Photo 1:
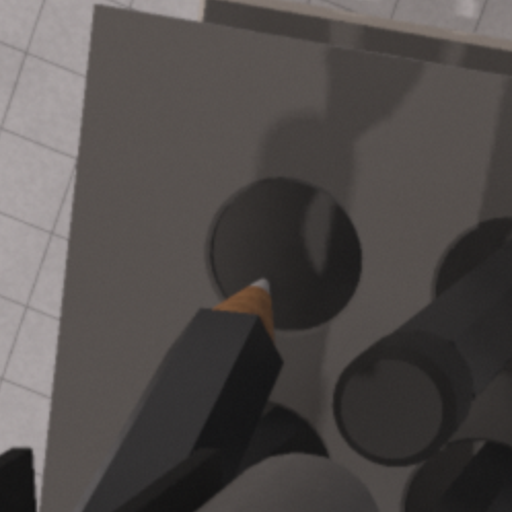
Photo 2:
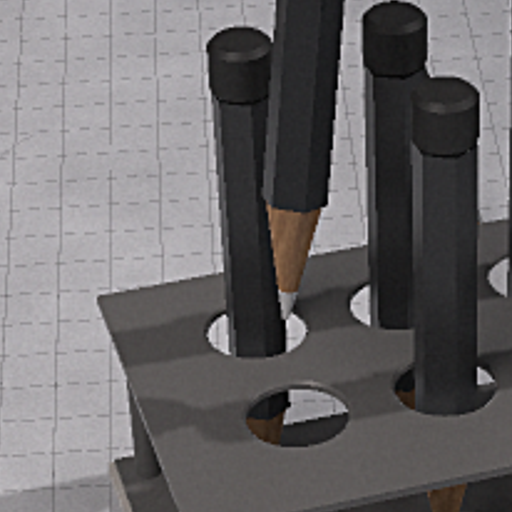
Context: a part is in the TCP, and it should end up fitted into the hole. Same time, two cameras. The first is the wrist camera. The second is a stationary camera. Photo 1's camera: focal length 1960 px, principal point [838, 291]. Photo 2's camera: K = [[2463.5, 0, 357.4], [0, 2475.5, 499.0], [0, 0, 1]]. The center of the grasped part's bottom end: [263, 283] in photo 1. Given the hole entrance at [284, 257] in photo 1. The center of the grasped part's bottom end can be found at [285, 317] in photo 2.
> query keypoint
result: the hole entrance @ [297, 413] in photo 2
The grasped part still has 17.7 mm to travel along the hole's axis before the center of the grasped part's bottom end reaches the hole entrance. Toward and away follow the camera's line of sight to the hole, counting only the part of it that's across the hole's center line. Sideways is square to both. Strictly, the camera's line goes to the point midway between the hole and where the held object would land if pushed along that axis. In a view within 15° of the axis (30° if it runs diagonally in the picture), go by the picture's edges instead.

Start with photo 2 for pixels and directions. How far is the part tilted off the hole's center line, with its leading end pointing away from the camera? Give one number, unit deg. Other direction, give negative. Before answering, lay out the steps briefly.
If it were straight, the part would be seen about 55° from end-on
It's seen about 66° from end-on
Its rear end leans 66 - 55 = 11° further from the camera, so its leading end points nearer to the camera
=> -11
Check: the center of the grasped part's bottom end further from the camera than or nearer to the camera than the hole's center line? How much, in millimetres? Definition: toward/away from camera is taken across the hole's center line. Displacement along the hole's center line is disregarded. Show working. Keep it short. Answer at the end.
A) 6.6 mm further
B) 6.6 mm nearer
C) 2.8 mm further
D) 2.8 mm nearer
Photo 2: leading end at [285, 317], hole at [297, 413]
Photo 1: leading end at [263, 283], hole at [284, 257]
Let g be the gap along the axis, d the offset away from photo 2's camera, and s the offset to the right in photo 2
s ≈ -1.1 mm
In photo 2 it looks 15.8 mm out along the axis: 0.8 g + 0.6 d = 15.8
In photo 1 it looks 3.2 mm out along the axis: 0.32 g - 0.6 d + 0.73 s = 3.2
Solving: g = 17.7 mm, d = 2.8 mm
=> C
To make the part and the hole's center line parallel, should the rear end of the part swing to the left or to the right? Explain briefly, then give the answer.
Leading end at [285, 317]
50 mm back along its center line: [308, 23]
If it were straight, that would be at [272, 47]
The difference has a component of 38.0 px to the right
At about 6.5 px/mm, that's 38.0 / 6.5 = 5.8 mm
Its rear end leans asin(5.8 / 50) = 7° that way, so its leading end points to the left
=> Left
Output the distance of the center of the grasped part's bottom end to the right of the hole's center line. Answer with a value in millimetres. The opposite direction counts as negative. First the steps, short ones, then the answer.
Leading end at [285, 317], hole at [297, 413]
Gap along the axis ≈ 17.7 mm
Pushed straight in, it lands at [290, 403]
Its miss has a component of 6.6 px to the left
Scale that way ≈ 5.91 px/mm
Offset = 6.6 / 5.91 = 1.1 mm
=> -1.1
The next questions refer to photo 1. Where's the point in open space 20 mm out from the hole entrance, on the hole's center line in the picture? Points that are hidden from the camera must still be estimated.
[228, 286]
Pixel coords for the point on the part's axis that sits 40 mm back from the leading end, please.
[184, 439]
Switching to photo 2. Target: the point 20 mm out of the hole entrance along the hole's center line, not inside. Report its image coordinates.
[292, 315]
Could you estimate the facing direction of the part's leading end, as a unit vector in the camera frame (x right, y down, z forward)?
[-0.08, 0.88, 0.47]
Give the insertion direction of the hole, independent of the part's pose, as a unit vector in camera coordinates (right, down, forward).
[0.02, 0.77, 0.63]
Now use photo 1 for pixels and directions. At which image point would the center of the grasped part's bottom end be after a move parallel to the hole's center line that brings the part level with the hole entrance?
[310, 258]
